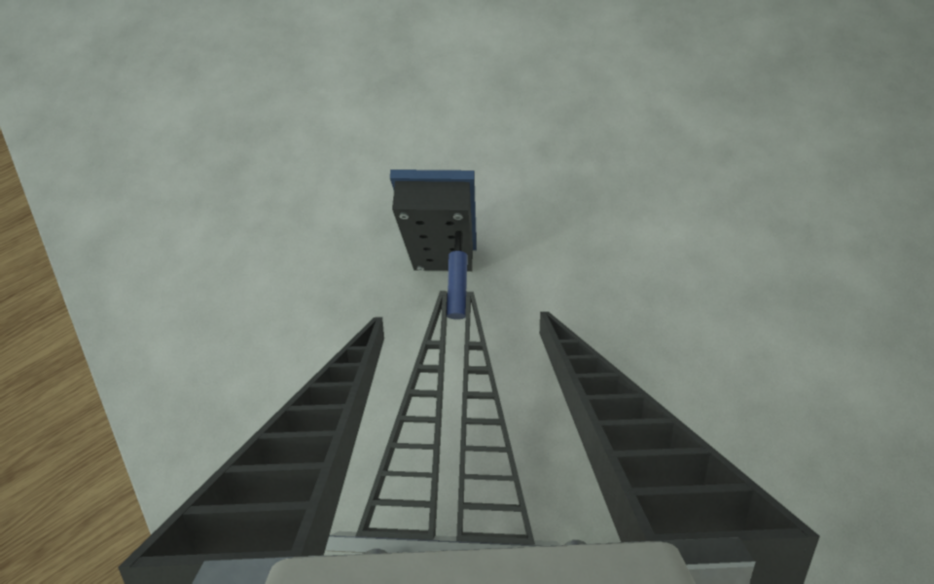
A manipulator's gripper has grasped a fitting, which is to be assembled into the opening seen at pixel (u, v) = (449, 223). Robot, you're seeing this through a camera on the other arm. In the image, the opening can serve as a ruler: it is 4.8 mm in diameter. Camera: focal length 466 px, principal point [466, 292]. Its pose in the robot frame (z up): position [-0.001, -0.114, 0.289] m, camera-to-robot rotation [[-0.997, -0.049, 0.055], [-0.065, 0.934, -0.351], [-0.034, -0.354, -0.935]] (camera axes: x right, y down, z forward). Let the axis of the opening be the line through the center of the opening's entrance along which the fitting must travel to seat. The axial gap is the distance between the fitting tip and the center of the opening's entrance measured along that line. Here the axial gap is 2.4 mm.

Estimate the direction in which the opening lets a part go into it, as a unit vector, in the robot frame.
[0.03, -1.00, 0.00]

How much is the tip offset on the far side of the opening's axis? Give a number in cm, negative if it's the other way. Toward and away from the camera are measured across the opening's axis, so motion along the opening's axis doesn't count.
0.45

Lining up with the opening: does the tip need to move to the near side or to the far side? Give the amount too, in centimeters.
0.45 cm to the near side

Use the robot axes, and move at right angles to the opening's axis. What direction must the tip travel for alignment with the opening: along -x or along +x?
+x

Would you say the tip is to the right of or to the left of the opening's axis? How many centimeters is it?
0.51 cm right

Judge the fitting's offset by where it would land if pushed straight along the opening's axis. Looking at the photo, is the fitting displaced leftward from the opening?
No

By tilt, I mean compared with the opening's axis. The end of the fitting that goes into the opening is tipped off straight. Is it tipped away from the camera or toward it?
away

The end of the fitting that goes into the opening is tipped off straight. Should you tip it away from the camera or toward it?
toward

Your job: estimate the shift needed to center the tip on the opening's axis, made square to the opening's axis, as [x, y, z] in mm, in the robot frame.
[4.7, 0.1, 4.9]

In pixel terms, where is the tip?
[458, 232]

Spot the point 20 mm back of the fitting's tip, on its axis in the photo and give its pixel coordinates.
[457, 265]

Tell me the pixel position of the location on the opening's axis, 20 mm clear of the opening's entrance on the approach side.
[447, 257]

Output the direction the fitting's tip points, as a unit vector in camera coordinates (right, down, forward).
[0.02, -0.92, 0.39]

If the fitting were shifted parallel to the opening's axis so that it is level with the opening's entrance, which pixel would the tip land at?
[459, 228]

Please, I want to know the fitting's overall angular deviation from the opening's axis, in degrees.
3
